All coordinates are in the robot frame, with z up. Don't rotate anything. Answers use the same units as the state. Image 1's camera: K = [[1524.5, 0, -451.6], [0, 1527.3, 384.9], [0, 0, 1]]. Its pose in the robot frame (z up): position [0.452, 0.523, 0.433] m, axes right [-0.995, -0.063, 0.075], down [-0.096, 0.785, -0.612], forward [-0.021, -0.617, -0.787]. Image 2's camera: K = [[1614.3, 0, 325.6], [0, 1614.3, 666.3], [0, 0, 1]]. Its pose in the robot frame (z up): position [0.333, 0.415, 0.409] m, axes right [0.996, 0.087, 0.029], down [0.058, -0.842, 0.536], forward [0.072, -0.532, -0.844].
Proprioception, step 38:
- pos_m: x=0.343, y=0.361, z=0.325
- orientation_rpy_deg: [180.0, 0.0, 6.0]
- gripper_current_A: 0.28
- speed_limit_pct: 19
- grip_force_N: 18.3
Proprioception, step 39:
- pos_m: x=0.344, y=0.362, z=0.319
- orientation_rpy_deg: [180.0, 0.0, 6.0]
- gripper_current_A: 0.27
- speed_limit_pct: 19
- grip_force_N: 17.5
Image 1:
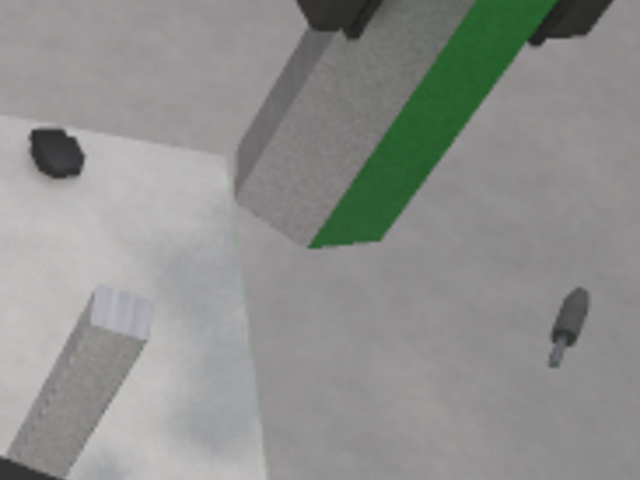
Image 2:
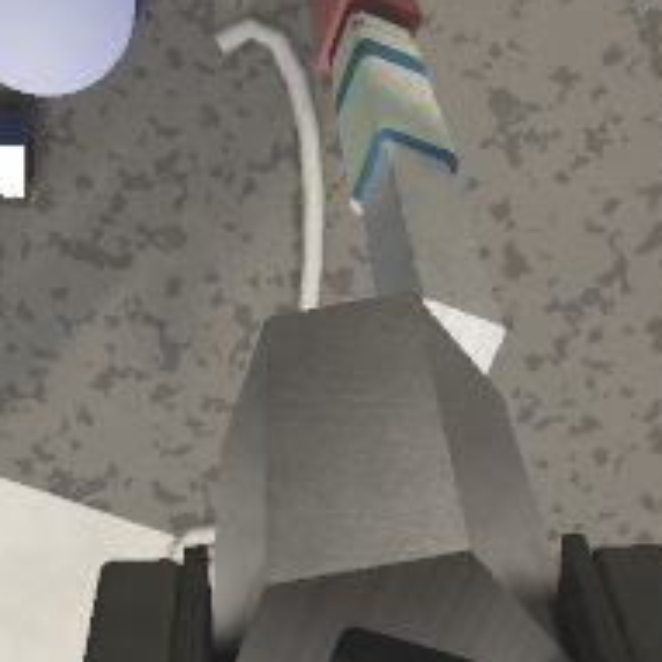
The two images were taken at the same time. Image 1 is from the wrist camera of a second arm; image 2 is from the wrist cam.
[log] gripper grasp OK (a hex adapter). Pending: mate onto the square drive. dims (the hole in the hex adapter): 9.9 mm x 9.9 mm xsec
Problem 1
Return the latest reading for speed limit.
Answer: 19%
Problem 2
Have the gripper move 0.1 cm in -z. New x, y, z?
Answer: x=0.344, y=0.362, z=0.318
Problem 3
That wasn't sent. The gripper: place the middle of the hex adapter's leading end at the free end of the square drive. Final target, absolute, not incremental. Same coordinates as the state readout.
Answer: x=0.355, y=0.354, z=0.283
